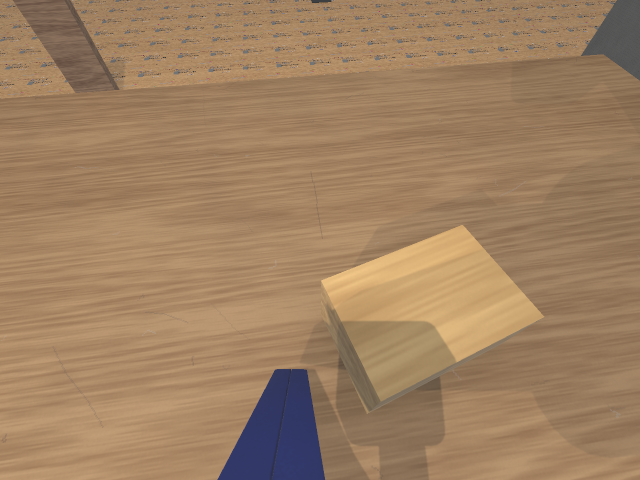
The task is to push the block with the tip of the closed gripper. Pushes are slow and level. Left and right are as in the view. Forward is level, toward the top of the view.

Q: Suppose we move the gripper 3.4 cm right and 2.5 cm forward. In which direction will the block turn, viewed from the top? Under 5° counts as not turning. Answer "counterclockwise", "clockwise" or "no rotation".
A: clockwise
